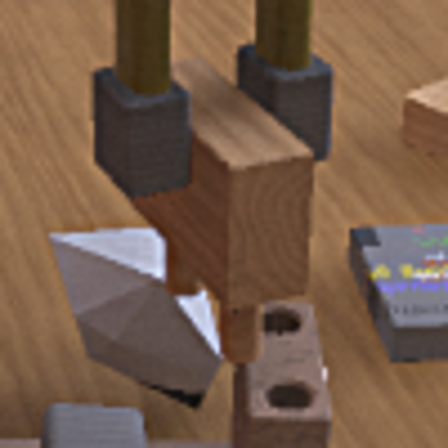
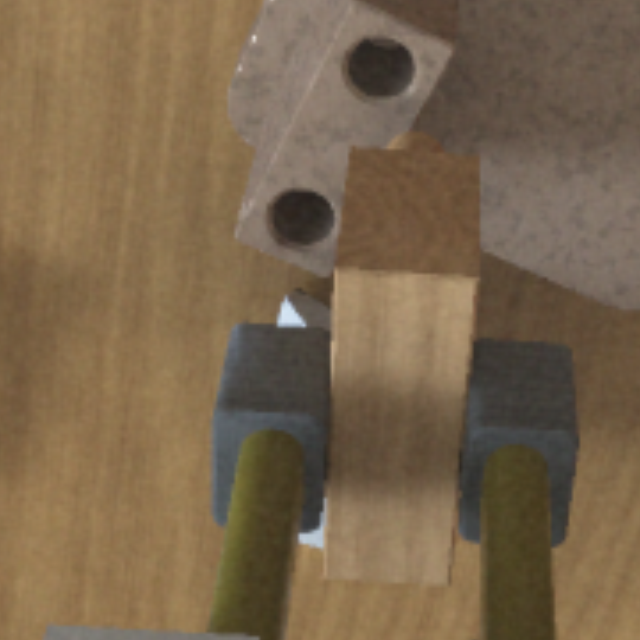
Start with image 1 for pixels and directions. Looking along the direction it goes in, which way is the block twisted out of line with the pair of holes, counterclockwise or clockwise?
It's twisted 22° counterclockwise out of line.
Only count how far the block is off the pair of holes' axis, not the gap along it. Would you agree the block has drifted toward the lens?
No
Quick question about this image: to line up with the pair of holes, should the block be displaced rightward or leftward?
It should be displaced rightward.
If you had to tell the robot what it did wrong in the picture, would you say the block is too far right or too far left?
I'd say it's too far left.
